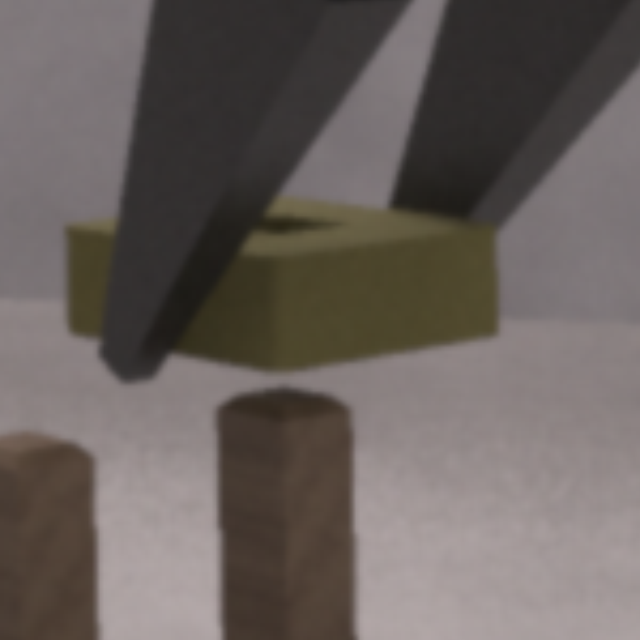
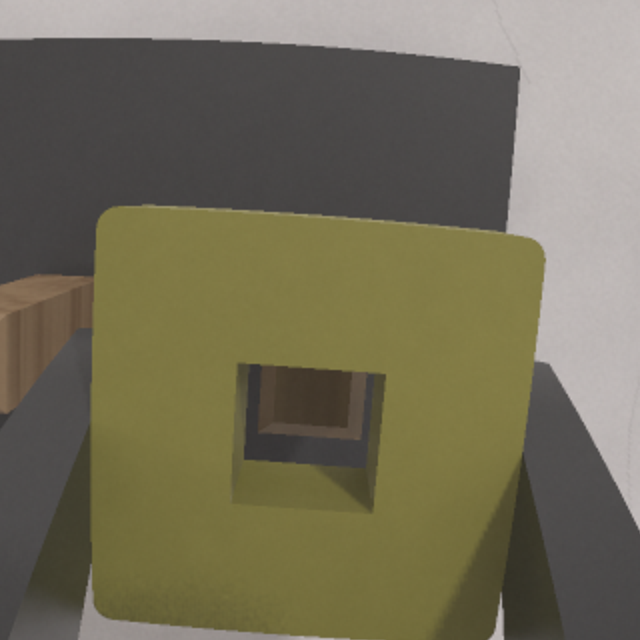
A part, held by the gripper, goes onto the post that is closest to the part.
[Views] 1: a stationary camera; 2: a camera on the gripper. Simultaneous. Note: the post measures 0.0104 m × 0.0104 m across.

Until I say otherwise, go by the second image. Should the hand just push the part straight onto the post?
Yes. It's lined up and straight, so slide it straight on.
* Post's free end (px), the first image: [283, 394]
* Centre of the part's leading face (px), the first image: [281, 335]
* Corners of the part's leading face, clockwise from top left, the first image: [61, 334], [283, 299], [506, 336], [277, 376]
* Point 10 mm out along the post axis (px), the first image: [281, 303]
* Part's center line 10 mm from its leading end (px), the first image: [278, 243]
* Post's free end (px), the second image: [312, 388]
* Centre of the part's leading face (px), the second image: [309, 404]
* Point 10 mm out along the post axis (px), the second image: [311, 413]
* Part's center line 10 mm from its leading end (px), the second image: [306, 433]
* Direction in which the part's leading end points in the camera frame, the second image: [-0.01, -0.25, 0.97]
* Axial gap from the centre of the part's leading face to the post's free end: 6.6 mm
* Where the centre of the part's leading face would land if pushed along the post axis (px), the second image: [310, 389]
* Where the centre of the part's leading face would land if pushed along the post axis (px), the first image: [282, 395]
